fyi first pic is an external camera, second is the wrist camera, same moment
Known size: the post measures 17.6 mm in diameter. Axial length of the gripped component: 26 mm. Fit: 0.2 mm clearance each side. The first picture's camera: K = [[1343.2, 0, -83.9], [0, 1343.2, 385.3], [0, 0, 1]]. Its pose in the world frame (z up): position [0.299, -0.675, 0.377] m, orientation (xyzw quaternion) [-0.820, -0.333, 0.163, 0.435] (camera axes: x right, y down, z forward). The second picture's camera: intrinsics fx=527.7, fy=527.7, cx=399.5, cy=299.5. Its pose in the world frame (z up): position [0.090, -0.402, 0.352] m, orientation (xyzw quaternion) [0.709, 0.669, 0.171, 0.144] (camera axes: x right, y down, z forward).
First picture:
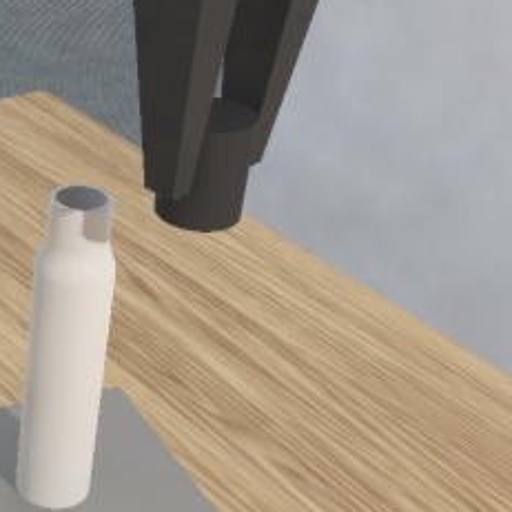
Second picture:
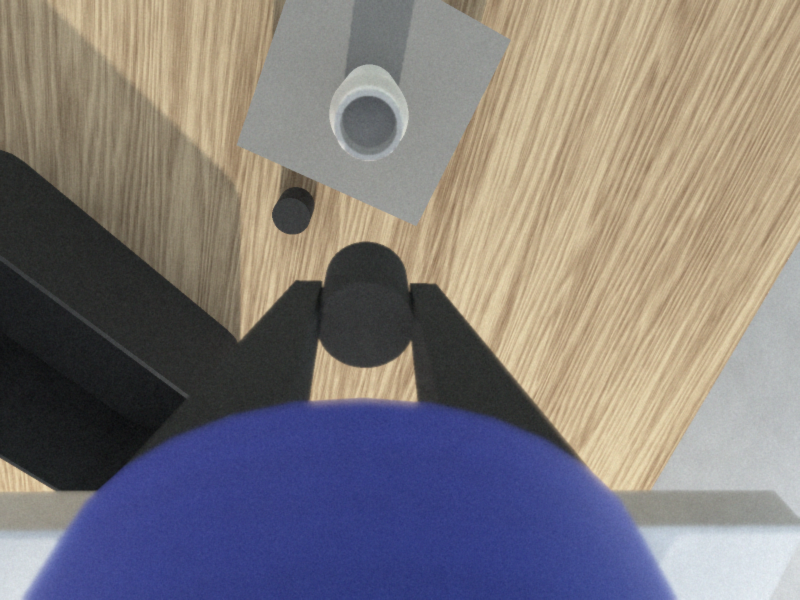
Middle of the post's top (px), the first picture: x=81, y=197
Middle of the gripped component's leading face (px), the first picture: x=196, y=212
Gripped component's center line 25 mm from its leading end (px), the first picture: x=211, y=118
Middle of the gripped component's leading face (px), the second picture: x=366, y=279
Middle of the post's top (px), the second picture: x=368, y=126
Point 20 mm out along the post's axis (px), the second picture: x=368, y=138
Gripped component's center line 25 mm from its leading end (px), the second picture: x=365, y=324
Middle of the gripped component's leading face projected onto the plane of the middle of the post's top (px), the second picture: x=366, y=264
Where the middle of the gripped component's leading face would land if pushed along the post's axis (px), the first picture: x=190, y=250
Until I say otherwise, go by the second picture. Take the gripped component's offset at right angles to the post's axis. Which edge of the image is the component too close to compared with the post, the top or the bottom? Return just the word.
bottom
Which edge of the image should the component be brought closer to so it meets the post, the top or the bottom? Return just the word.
top
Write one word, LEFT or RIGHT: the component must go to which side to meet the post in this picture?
RIGHT
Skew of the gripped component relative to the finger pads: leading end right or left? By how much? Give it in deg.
0 deg
